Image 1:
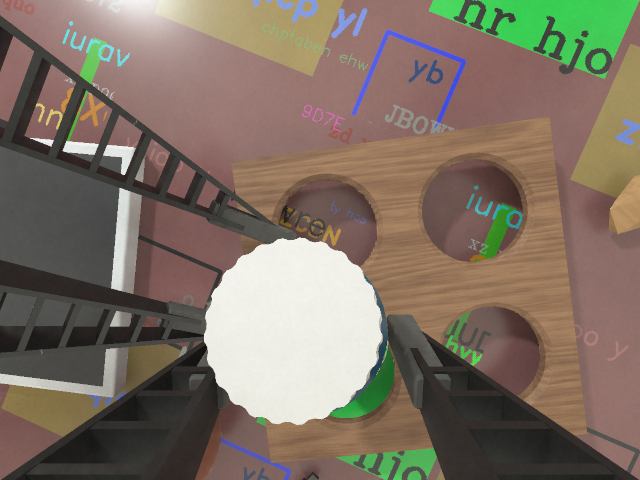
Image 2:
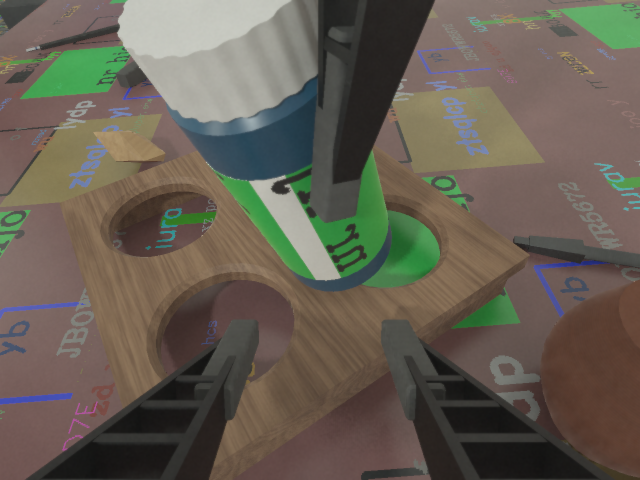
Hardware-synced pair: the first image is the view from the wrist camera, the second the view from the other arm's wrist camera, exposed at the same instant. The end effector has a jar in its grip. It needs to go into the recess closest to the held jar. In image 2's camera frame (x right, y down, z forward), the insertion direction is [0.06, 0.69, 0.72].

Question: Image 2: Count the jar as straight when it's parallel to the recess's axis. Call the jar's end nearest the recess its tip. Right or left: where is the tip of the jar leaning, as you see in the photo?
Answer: right
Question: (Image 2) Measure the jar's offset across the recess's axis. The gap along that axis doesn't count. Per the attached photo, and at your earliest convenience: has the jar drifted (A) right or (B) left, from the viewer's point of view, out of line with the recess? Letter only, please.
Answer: B
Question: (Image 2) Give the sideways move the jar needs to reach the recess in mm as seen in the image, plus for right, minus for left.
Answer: +14.0 mm
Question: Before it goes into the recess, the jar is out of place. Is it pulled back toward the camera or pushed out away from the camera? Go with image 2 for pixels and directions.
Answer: Pulled back
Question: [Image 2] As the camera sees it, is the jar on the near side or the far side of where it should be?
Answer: the near side
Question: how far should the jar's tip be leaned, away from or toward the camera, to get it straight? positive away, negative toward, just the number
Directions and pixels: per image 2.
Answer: -15°
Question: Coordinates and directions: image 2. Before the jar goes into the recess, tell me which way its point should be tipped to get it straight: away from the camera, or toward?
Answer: Toward
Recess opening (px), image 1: [345, 375]
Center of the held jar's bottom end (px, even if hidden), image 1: [343, 337]
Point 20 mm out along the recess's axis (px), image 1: [345, 397]
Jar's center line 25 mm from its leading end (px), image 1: [334, 335]
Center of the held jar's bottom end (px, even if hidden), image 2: [338, 243]
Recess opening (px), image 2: [381, 236]
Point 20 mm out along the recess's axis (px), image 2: [384, 190]
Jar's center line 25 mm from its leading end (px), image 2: [316, 199]
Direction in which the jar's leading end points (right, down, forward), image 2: [0.26, 0.48, 0.84]
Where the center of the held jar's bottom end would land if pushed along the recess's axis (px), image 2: [338, 255]
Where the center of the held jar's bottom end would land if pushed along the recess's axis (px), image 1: [343, 333]
